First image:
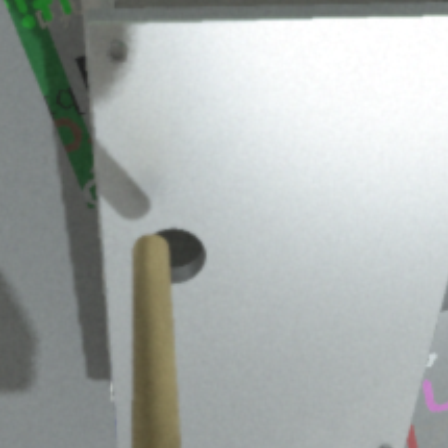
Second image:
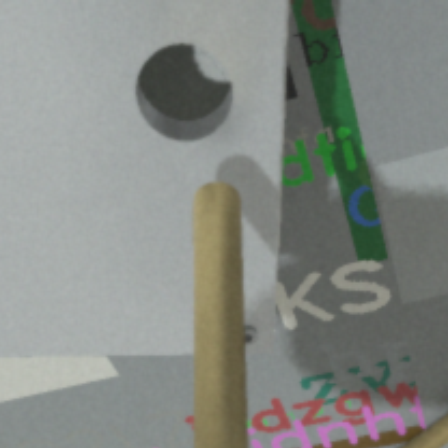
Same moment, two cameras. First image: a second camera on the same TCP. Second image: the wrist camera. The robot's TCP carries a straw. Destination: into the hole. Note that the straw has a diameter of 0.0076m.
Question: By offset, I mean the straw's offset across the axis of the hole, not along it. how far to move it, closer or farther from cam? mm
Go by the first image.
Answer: farther, 10.6 mm
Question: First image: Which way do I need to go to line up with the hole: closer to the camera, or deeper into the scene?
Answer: Deeper into the scene.
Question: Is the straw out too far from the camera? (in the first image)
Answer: No
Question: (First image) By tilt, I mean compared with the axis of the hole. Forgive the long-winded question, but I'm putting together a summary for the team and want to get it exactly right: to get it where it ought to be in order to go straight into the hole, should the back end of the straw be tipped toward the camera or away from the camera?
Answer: Away
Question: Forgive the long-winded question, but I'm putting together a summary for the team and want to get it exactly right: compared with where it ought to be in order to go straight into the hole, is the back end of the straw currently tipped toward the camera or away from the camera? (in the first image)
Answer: Toward
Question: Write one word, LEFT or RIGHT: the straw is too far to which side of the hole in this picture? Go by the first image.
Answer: LEFT
